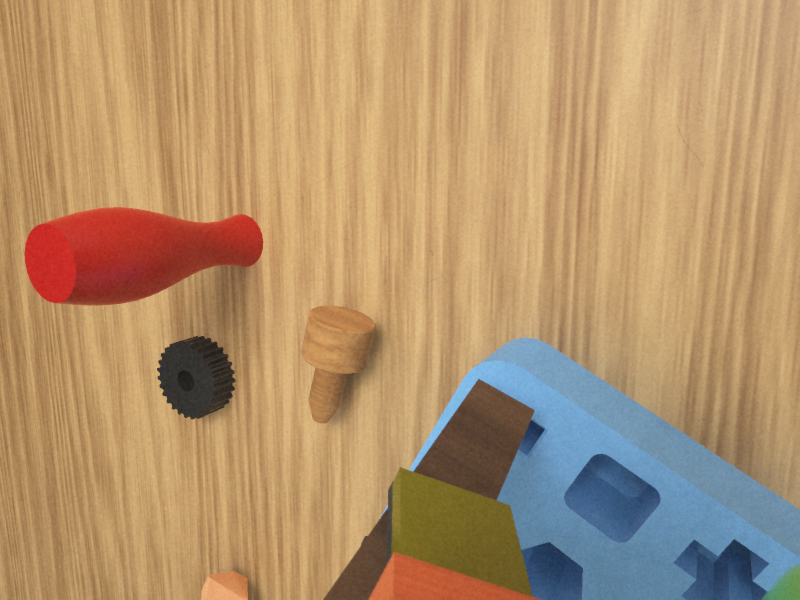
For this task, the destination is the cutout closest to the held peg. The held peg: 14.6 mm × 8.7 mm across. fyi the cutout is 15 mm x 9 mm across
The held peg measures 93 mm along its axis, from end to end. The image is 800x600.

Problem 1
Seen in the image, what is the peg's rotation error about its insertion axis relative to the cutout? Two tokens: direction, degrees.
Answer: anticlockwise 4

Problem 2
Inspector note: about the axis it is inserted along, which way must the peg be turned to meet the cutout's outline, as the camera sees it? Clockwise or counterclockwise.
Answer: clockwise

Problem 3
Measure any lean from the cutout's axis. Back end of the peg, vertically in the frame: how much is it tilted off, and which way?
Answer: 5°, down

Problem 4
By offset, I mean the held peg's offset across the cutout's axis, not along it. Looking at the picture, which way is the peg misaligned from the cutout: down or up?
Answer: Up

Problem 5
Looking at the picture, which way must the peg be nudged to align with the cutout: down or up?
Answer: Down

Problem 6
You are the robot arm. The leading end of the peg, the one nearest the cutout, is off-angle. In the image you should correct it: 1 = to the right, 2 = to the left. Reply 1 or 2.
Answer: 1

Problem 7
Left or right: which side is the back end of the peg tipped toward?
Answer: Right
